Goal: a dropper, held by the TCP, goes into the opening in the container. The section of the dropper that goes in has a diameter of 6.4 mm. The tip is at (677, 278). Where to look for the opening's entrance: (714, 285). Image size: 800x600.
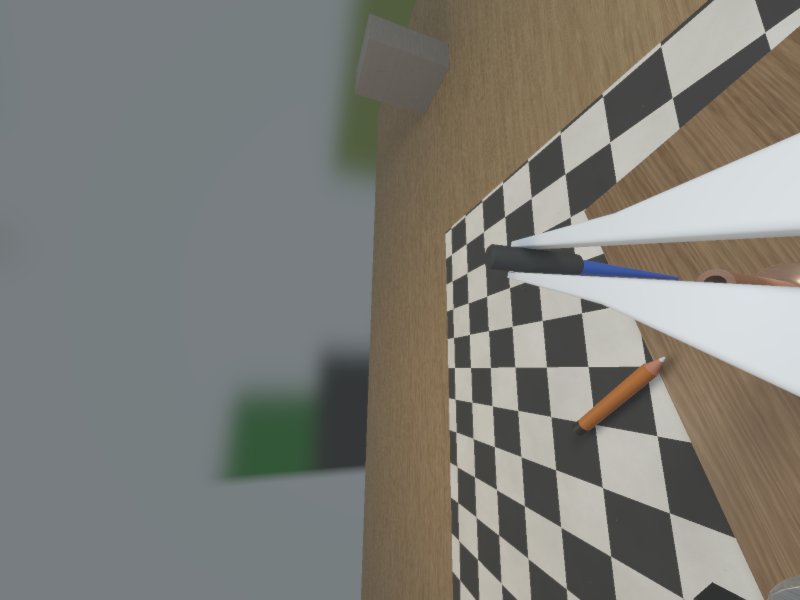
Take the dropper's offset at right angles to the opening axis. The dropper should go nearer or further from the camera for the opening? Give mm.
Nearer, 11.3 mm.
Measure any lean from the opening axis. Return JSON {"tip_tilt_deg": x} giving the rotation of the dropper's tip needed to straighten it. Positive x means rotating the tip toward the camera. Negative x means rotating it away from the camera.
{"tip_tilt_deg": -13}
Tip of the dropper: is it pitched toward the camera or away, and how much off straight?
Toward, 13°
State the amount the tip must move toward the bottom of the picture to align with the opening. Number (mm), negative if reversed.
0.3
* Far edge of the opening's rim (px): (702, 283)
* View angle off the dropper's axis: 44°
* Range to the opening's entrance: 17.6 cm
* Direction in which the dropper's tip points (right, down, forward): [0.99, 0.10, 0.09]
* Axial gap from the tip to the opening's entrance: 3.1 mm
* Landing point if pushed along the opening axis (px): (682, 279)
